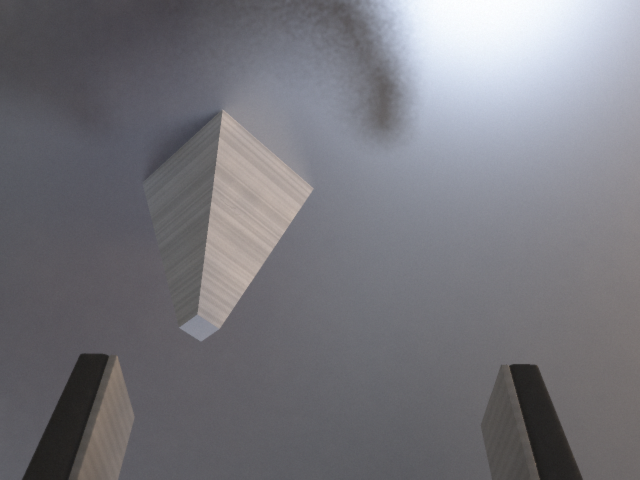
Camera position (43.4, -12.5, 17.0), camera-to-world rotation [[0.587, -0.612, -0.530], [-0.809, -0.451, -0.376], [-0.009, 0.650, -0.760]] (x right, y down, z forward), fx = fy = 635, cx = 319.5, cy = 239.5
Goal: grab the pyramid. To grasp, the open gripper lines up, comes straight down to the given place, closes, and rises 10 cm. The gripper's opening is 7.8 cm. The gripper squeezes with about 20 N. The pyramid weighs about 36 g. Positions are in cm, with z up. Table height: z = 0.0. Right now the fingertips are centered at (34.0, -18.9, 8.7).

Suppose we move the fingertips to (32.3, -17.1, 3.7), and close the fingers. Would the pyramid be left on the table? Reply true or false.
false
